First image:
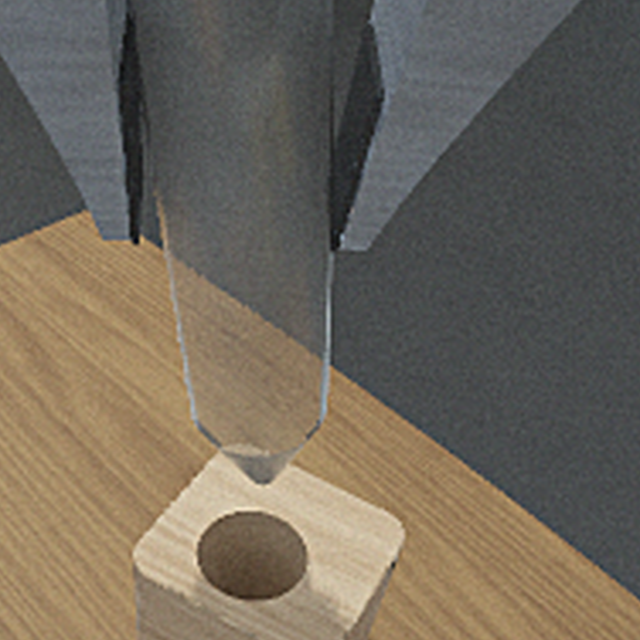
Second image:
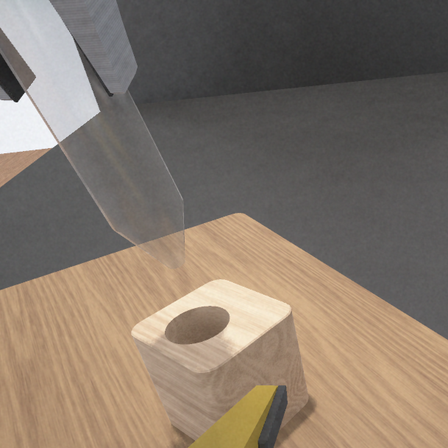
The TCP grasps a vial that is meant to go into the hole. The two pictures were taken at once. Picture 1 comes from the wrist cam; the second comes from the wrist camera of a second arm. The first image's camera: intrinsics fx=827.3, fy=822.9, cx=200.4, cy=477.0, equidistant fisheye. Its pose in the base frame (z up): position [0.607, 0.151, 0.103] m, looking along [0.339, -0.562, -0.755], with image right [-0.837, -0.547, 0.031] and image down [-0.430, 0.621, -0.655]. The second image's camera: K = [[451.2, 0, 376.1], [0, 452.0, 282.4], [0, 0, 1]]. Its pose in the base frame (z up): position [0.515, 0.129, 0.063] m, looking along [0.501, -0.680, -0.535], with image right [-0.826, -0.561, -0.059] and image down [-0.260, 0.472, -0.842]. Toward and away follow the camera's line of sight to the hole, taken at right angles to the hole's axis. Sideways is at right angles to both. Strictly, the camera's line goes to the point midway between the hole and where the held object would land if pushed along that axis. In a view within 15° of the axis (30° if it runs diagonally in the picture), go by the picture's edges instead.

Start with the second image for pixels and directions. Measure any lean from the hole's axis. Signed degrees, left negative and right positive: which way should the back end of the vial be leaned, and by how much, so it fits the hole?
+9°
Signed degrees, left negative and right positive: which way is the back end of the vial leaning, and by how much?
-9°
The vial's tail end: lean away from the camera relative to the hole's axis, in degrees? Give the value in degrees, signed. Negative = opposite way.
-1
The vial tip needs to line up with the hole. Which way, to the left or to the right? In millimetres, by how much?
0 mm
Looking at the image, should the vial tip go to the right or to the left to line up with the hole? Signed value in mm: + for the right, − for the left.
0
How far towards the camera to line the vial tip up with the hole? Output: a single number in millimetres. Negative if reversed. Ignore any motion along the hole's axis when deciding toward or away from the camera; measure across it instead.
0
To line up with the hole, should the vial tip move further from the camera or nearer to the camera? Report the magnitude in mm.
0 mm
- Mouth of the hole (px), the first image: x=252, y=554
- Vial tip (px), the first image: x=263, y=472
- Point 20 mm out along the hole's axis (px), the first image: x=260, y=492
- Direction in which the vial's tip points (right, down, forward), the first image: [0.09, 0.58, 0.81]
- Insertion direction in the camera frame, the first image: [-0.03, 0.66, 0.75]
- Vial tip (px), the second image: x=177, y=264
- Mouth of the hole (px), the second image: x=197, y=324
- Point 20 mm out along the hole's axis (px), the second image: x=182, y=278
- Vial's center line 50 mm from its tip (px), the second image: x=94, y=117
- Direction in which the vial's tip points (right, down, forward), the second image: [0.19, 0.77, 0.61]
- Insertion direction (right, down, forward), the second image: [0.06, 0.84, 0.54]
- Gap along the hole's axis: 26 mm
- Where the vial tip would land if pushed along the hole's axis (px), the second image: x=197, y=324
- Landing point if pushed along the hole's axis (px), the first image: x=252, y=554
